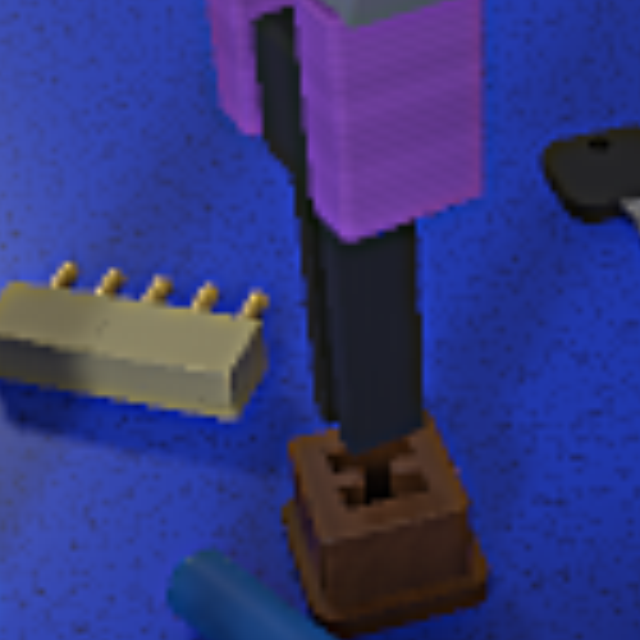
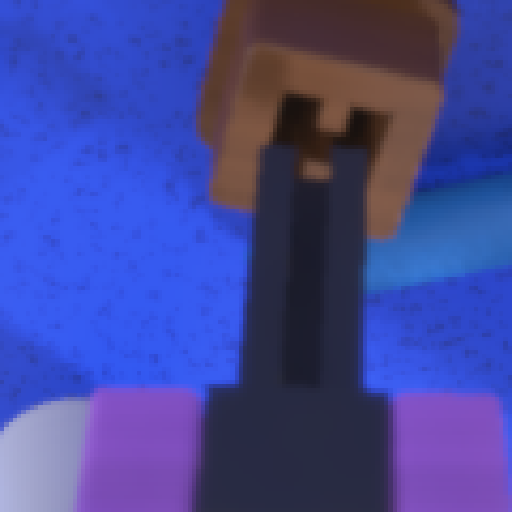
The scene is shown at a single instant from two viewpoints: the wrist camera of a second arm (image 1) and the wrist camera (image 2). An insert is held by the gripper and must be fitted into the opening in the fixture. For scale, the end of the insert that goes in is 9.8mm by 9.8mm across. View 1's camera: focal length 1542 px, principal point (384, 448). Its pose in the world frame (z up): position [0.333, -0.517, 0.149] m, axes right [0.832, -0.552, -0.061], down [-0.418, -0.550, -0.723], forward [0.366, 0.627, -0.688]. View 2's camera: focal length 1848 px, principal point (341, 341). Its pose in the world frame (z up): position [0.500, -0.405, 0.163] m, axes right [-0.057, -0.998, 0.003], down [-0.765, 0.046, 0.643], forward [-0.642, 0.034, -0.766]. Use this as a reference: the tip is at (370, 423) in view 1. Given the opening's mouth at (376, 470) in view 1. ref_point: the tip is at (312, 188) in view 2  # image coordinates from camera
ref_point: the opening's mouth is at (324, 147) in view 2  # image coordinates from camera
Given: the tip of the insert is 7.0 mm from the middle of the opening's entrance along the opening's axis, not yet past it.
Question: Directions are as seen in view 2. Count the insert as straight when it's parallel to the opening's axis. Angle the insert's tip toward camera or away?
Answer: toward
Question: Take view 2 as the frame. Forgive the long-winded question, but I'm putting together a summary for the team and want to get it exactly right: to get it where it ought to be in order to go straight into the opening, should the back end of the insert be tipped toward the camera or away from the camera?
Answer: Away
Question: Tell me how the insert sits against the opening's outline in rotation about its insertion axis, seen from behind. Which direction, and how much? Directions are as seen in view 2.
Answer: Counterclockwise, 13 degrees
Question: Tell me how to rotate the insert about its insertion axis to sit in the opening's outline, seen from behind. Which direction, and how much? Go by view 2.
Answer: Clockwise, 13 degrees
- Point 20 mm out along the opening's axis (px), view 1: (365, 345)
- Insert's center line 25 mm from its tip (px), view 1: (358, 250)
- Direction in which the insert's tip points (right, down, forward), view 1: [0.05, 0.75, 0.66]
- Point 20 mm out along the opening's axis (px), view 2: (323, 277)
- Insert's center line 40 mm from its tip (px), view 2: (296, 483)
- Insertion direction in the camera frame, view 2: [0.00, -0.64, 0.77]
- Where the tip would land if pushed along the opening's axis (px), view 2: (313, 145)
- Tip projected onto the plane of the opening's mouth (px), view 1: (374, 464)
